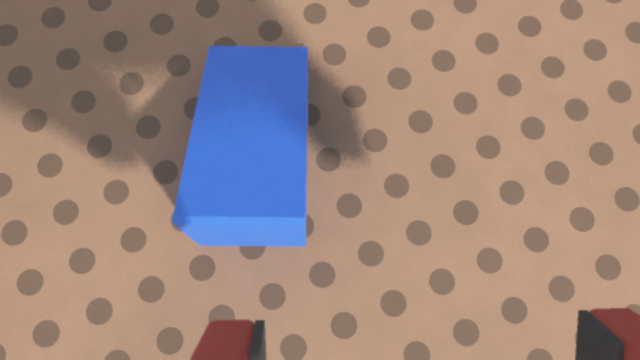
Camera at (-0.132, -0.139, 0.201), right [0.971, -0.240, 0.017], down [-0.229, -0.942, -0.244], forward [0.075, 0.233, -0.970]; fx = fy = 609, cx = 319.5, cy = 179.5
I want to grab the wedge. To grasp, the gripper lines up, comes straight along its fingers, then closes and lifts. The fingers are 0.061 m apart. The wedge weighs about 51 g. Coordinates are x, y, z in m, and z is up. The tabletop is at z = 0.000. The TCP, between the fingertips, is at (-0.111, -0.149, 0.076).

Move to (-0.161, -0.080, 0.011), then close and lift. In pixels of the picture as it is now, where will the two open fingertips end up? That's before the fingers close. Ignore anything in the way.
(81, 173) and (272, 168)

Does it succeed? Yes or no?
No

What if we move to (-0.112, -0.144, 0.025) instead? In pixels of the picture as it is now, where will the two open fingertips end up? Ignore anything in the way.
(272, 333) and (489, 326)
